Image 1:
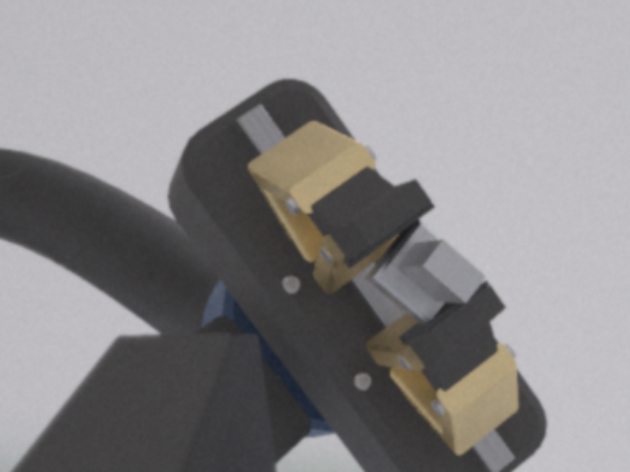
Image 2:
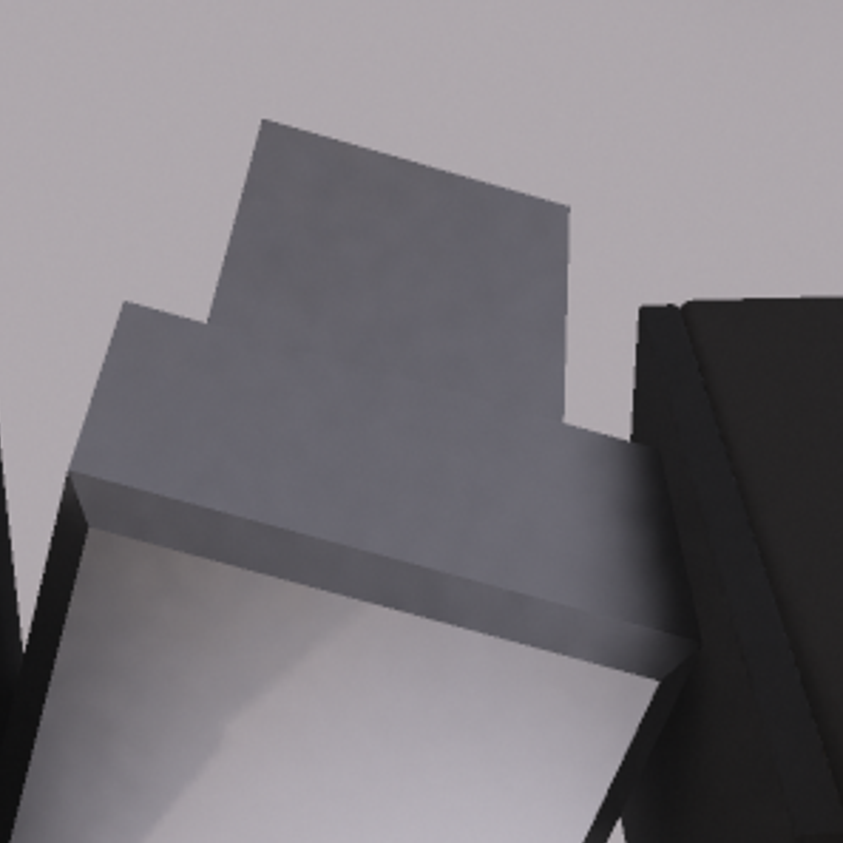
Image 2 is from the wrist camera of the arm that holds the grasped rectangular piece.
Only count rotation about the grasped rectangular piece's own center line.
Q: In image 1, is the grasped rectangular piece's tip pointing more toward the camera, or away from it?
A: toward
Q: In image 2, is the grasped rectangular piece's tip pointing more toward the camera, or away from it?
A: away
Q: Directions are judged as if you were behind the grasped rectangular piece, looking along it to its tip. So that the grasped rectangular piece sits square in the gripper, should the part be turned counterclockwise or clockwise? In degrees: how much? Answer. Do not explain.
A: 16° counterclockwise
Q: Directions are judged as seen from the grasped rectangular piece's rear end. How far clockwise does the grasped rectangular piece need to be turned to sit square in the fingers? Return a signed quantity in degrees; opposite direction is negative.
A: -16
